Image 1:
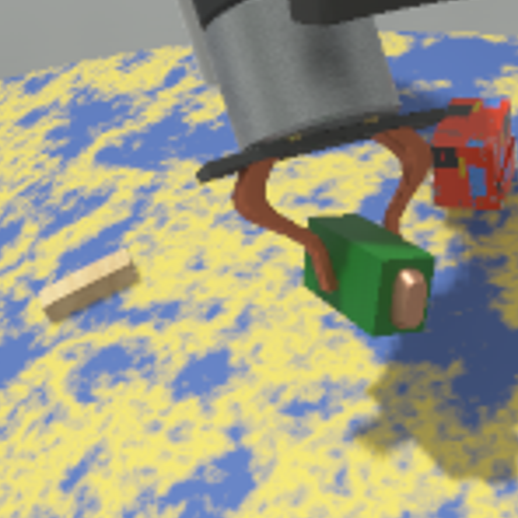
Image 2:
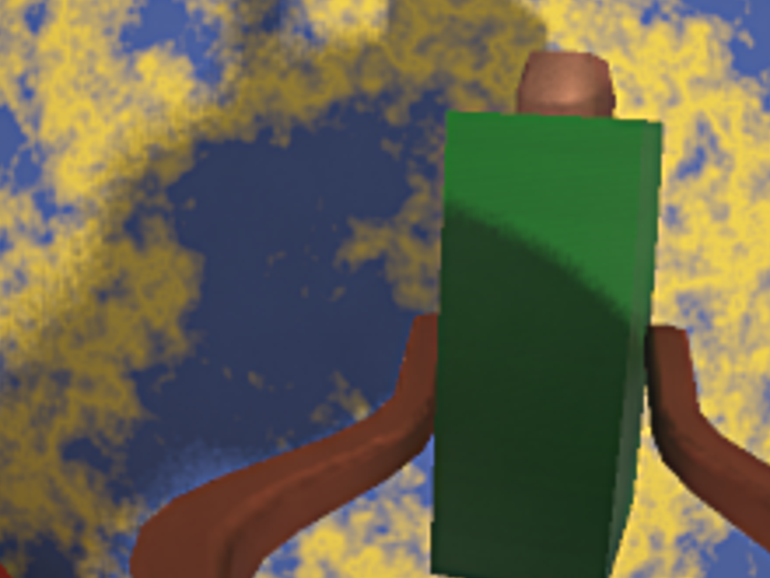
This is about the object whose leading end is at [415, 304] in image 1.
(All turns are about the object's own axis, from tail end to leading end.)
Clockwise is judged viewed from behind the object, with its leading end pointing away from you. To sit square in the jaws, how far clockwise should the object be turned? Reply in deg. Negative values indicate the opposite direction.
12

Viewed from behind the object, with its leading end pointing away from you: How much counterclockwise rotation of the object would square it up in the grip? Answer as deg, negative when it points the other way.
-12

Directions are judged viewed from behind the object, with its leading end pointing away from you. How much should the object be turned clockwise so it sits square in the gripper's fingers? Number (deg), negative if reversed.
12

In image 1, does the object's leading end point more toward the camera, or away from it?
toward
